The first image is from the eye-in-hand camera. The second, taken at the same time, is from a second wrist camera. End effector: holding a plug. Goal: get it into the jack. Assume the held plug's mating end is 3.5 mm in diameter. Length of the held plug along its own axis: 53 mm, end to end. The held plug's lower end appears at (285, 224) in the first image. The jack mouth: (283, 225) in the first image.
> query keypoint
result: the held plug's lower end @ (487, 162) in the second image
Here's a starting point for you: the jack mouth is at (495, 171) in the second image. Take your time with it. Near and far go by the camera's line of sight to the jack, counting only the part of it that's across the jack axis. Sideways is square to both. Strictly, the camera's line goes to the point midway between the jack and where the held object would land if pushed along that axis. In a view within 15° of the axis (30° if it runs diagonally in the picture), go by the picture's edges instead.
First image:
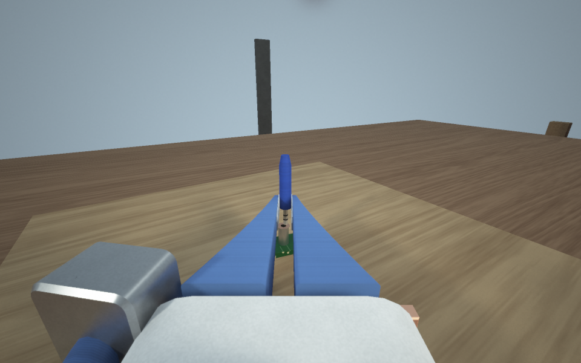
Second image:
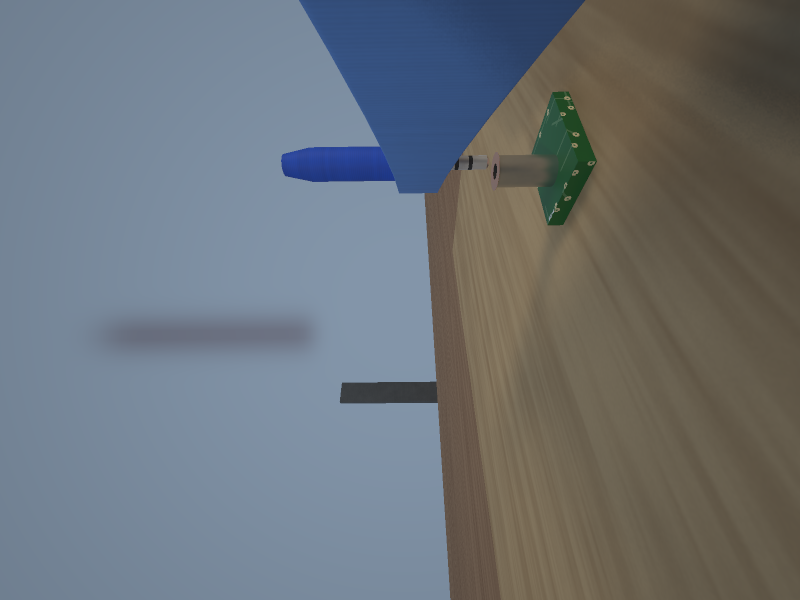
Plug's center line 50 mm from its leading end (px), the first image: (285, 159)
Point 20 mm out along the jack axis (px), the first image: (283, 201)
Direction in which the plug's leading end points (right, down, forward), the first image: [0.00, 0.93, 0.36]
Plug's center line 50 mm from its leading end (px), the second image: (296, 165)
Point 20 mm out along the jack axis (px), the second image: (419, 172)
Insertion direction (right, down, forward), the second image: [1.00, -0.01, -0.01]
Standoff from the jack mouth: 2.3 mm
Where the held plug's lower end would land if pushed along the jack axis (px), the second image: (496, 162)
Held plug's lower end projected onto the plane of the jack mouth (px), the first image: (285, 226)

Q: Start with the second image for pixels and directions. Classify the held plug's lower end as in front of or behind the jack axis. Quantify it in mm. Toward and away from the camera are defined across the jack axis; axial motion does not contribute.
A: In front, 0.7 mm

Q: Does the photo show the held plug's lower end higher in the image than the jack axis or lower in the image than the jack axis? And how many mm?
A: Higher, 2.3 mm

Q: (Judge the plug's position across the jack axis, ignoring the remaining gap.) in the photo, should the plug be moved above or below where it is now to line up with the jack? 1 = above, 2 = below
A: 2

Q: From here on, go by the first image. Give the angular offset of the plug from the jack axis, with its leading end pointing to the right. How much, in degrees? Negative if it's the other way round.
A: 0
